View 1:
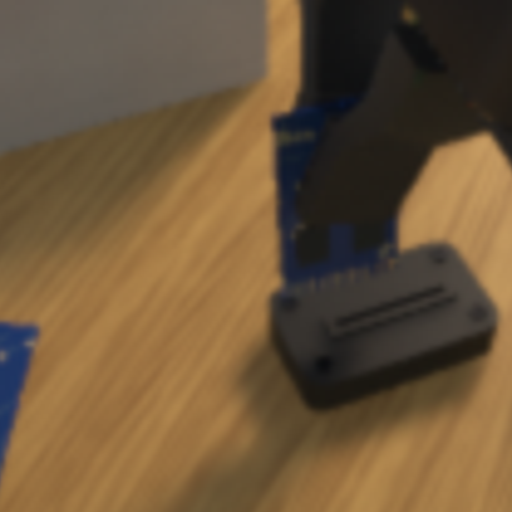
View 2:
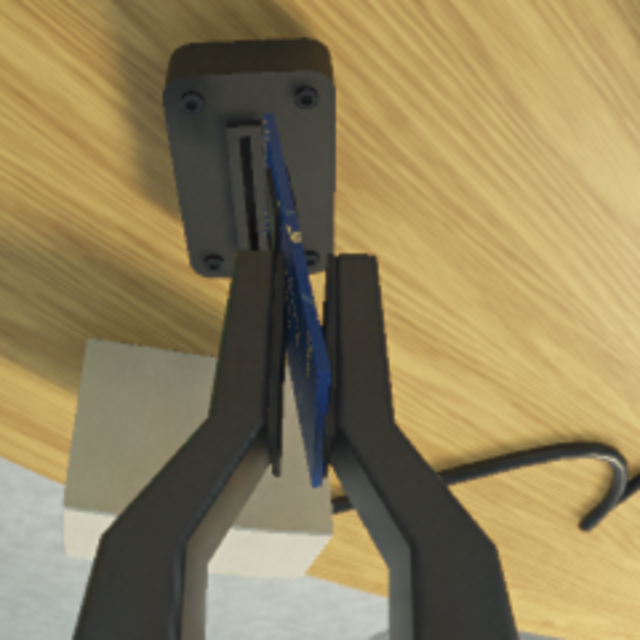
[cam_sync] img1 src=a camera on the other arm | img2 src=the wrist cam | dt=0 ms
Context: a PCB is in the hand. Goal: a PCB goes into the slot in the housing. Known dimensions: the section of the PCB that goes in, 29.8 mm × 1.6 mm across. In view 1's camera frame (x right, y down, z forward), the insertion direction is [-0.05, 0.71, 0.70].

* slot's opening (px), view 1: x=391, y=305
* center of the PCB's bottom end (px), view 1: x=339, y=282
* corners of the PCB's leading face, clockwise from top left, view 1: x=280, y=296, x=395, y=264, x=397, y=268, x=282, y=300
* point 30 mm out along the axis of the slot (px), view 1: x=401, y=223
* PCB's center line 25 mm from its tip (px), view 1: x=339, y=203
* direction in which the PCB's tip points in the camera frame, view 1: [0.00, 0.78, 0.63]
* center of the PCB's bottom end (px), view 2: x=269, y=180
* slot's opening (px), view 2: x=249, y=197
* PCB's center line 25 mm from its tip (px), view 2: x=289, y=283
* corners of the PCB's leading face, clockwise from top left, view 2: x=264, y=112, x=273, y=112, x=274, y=239, x=265, y=240
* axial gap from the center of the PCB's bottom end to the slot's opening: 9.8 mm
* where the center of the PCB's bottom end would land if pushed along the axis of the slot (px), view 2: x=269, y=147
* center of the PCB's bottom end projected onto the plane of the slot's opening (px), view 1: x=338, y=307

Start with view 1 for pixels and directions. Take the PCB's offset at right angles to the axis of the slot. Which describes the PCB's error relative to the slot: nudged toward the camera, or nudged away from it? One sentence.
It's nudged toward the camera.

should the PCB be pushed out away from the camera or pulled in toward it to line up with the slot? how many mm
pushed out away from the camera, 2.2 mm

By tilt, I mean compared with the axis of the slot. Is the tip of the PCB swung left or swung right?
It's swung right.

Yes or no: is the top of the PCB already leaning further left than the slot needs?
yes

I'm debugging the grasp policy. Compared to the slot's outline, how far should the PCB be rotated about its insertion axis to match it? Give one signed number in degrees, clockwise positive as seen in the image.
-2.5°

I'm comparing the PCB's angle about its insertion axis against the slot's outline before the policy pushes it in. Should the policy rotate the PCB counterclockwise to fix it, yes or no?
Yes.

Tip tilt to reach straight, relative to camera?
5.7° away from the camera.
